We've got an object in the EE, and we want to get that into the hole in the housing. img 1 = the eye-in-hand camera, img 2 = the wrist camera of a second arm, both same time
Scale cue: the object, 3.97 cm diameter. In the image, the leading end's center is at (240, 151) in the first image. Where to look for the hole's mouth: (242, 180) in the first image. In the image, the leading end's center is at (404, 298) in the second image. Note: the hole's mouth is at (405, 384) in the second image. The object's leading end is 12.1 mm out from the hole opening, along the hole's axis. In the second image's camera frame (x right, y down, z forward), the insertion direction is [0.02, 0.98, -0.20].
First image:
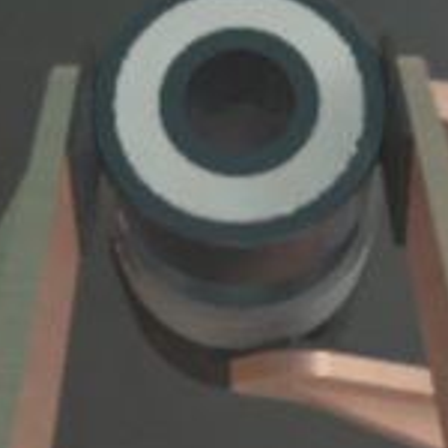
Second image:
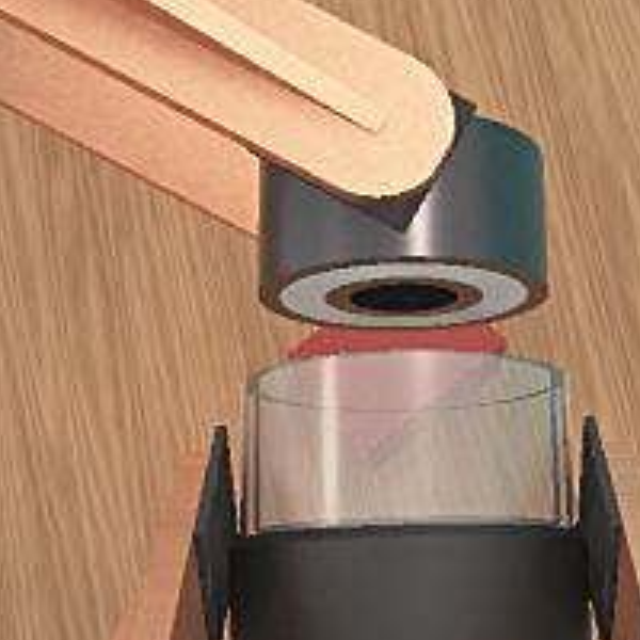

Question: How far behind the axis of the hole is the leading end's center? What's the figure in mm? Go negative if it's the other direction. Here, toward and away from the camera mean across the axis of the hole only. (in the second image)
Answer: 0.1

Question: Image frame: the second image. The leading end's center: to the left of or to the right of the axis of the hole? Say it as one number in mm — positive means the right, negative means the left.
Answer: 0.1

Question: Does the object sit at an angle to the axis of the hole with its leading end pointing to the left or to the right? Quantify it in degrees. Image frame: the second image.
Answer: 0°

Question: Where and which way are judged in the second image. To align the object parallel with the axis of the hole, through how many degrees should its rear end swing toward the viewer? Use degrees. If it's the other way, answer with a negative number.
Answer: 0

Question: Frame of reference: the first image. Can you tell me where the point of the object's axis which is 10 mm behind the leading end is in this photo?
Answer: (240, 126)

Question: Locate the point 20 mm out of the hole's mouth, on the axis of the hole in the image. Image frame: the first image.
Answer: (240, 132)

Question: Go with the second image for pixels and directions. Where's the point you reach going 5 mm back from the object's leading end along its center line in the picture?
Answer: (403, 263)

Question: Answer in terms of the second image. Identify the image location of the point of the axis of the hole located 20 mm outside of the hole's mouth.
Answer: (402, 242)

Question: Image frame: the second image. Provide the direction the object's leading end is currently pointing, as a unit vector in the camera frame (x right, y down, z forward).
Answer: [0.02, 0.98, -0.20]

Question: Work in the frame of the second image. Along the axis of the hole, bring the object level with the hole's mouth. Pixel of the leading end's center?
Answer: (405, 385)

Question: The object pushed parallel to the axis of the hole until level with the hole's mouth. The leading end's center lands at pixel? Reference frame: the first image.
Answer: (241, 179)
